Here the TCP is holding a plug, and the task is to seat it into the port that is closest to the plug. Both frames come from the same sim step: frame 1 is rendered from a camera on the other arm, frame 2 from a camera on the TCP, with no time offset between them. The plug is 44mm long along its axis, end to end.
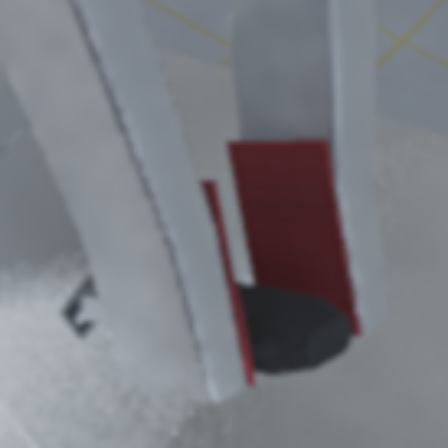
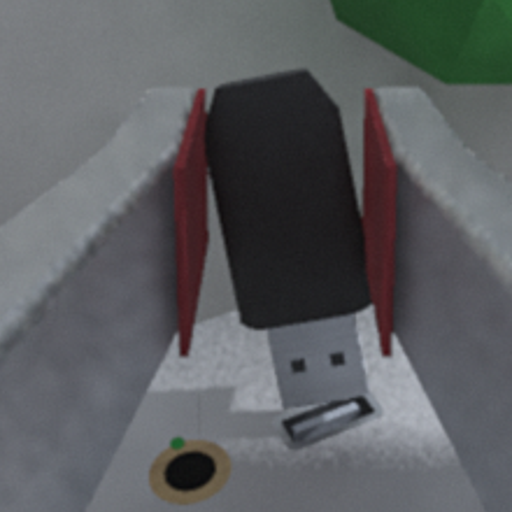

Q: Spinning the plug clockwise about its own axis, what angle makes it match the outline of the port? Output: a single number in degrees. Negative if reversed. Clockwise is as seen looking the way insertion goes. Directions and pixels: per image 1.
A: -24
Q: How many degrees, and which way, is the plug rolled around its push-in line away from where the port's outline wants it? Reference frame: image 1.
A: 24° clockwise.
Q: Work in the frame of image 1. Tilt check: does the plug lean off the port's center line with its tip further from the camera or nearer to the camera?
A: nearer
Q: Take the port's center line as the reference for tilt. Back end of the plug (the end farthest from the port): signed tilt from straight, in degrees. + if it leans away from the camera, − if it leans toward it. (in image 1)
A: 10°
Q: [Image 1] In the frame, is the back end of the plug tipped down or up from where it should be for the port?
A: down
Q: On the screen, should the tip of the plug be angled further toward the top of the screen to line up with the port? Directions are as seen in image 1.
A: No
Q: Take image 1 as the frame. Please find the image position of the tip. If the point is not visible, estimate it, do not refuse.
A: (106, 296)
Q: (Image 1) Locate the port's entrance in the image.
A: (93, 299)
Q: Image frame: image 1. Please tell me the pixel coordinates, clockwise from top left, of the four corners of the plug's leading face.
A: (81, 294), (128, 274), (130, 299), (83, 320)
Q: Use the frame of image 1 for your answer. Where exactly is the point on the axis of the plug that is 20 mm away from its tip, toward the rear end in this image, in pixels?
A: (200, 316)
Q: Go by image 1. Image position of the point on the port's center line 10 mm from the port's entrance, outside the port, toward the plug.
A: (130, 292)
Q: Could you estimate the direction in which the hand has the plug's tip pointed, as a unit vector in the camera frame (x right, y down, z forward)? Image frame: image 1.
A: [-0.76, -0.16, 0.63]
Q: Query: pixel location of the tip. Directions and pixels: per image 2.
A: (326, 396)
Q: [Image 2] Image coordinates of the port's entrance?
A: (328, 416)
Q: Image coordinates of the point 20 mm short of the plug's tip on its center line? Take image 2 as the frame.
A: (297, 254)
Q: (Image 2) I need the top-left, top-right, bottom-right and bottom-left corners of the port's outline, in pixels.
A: (279, 421), (360, 390), (376, 412), (294, 445)
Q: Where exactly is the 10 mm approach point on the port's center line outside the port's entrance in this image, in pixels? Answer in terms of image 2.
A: (322, 358)
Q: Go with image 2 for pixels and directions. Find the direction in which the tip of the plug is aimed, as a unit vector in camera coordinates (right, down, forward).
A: [0.20, 0.98, 0.08]
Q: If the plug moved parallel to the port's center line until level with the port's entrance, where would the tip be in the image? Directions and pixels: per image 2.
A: (328, 416)
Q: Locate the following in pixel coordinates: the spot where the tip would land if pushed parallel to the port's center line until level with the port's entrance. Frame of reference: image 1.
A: (93, 299)
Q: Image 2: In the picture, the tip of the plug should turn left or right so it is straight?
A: left
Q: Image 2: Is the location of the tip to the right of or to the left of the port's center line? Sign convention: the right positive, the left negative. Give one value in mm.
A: 0.0
